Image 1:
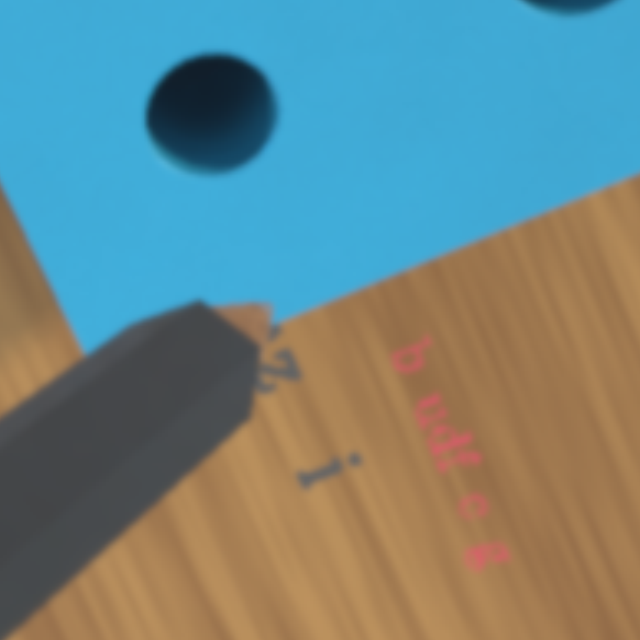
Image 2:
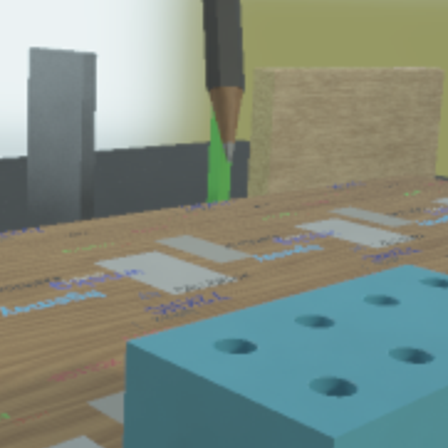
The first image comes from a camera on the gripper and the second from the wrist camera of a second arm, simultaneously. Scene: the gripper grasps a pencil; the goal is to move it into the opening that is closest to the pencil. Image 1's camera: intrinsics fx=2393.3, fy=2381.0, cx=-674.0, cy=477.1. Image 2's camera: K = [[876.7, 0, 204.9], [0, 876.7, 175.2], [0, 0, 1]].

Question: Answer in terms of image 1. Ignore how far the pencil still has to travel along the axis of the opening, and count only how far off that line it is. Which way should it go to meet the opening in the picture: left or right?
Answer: Left
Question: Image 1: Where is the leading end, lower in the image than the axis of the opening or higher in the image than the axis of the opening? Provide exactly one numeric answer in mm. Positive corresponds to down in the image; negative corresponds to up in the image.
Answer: 4.4
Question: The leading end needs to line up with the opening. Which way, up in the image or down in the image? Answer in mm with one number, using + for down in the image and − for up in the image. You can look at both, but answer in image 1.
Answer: -4.4
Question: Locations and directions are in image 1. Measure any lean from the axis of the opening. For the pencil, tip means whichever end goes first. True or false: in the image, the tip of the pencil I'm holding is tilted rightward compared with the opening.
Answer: True
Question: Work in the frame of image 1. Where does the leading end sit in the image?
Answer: [267, 308]
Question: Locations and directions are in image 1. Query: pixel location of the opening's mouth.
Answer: [210, 115]
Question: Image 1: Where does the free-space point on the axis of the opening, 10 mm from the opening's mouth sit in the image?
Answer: [220, 138]
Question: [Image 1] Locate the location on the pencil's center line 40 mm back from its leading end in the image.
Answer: [82, 457]
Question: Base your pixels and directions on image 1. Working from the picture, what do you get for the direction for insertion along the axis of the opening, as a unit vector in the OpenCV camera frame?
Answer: [0.25, -0.34, 0.90]
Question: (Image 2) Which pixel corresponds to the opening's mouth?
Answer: [235, 345]
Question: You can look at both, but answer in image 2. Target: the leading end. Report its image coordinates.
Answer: [229, 161]
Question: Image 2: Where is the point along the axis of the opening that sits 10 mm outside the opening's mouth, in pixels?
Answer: [237, 309]
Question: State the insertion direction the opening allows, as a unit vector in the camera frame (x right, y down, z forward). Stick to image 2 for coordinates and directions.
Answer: [-0.04, 0.98, 0.17]
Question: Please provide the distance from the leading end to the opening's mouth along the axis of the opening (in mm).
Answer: 49.2 mm
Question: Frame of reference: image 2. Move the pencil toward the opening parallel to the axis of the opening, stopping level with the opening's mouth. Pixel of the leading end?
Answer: [219, 347]
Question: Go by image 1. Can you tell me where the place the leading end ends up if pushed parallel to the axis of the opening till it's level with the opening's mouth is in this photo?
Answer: [213, 162]
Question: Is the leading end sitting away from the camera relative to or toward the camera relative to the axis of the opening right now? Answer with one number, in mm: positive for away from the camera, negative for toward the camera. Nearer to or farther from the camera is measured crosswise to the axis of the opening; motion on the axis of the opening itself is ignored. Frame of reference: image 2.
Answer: -1.9
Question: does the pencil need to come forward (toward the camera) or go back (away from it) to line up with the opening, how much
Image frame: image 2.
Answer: back, 1.9 mm
